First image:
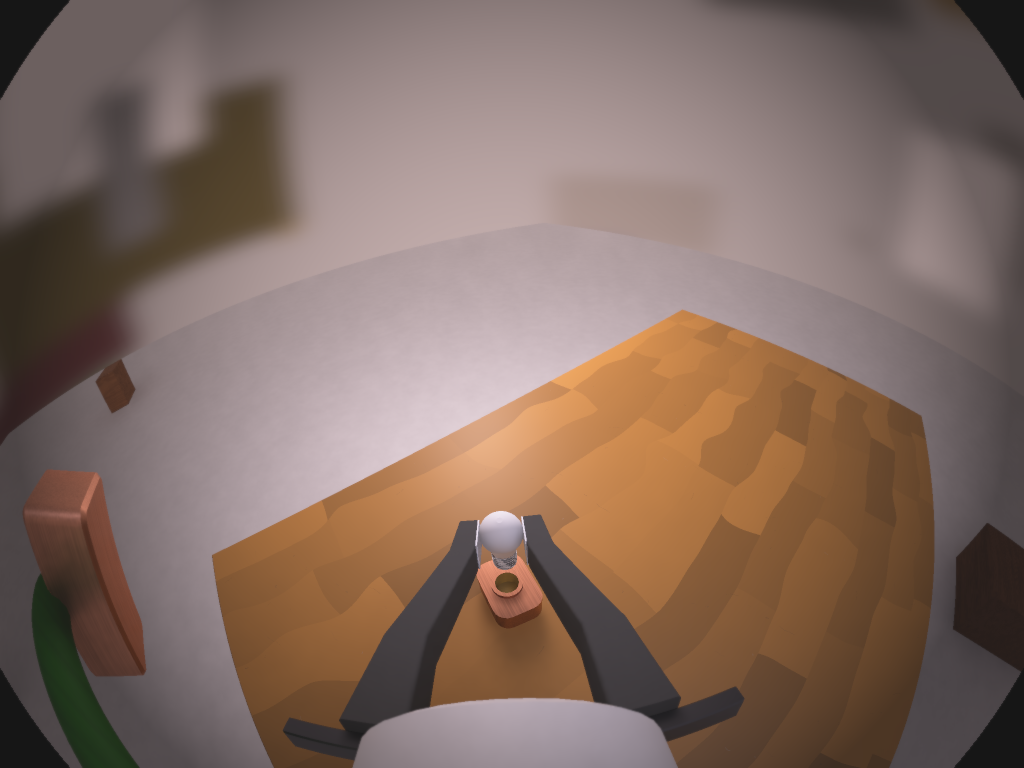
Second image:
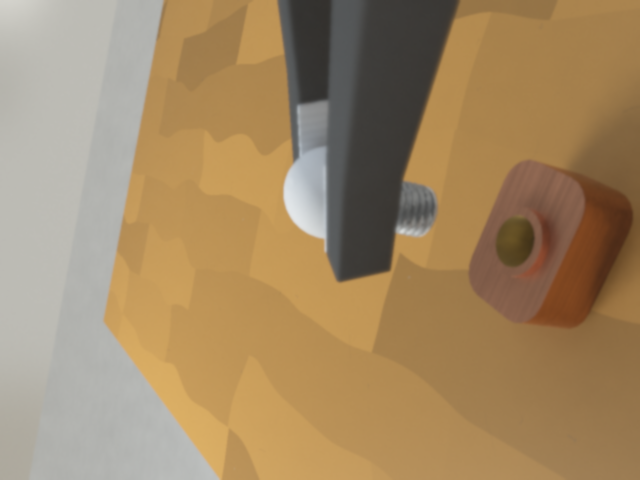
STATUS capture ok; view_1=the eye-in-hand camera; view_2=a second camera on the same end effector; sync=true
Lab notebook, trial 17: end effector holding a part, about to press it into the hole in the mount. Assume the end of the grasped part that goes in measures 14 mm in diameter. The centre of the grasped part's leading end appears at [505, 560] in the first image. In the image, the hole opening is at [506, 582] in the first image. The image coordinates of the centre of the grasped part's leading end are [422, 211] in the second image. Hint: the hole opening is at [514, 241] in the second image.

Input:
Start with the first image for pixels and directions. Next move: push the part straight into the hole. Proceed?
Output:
No. Move the part 0.7 mm left and 3.1 mm to the far side. Then guide it straight in.
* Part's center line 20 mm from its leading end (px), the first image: [502, 541]
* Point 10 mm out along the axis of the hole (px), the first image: [505, 575]
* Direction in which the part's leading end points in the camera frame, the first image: [0.05, 0.84, 0.54]
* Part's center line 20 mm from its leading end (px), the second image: [359, 198]
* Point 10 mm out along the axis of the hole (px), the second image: [489, 236]
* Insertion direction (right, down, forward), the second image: [0.86, 0.15, 0.49]
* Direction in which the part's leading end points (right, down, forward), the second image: [0.86, 0.14, 0.50]
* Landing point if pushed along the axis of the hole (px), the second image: [519, 232]
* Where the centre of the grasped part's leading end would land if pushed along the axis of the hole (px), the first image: [508, 586]
